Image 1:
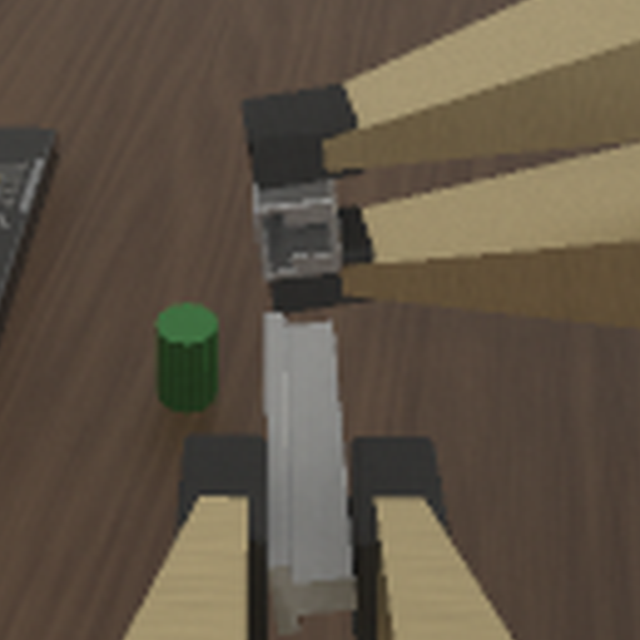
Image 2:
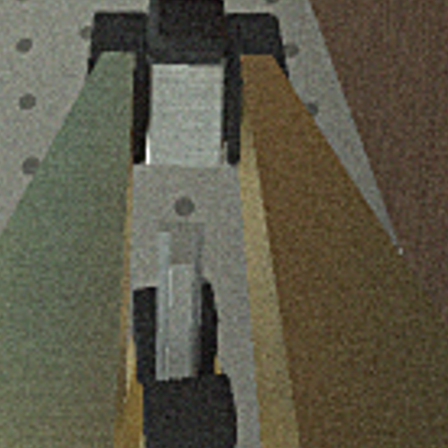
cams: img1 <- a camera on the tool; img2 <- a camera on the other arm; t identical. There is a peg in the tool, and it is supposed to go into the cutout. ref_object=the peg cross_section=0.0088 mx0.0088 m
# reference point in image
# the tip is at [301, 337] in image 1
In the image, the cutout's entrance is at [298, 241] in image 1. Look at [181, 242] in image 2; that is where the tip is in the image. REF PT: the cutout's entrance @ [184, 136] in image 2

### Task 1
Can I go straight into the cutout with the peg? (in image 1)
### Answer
Yes. It's lined up and straight, so guide it straight in.
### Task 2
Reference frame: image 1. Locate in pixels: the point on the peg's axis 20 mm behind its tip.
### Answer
[306, 425]
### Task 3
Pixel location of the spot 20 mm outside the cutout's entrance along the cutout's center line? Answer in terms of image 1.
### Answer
[300, 309]
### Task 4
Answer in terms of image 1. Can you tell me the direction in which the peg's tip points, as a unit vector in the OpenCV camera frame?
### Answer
[0.02, -0.31, 0.95]
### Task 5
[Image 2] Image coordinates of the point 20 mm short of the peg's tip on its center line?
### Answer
[179, 312]
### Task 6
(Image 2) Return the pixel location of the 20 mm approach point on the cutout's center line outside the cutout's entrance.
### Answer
[182, 214]
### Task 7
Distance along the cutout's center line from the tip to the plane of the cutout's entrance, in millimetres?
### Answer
27.4 mm
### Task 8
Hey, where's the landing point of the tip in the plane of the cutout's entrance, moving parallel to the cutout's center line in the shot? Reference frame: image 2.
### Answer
[183, 136]
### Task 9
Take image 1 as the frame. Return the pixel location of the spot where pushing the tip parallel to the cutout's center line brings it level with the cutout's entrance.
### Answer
[298, 241]
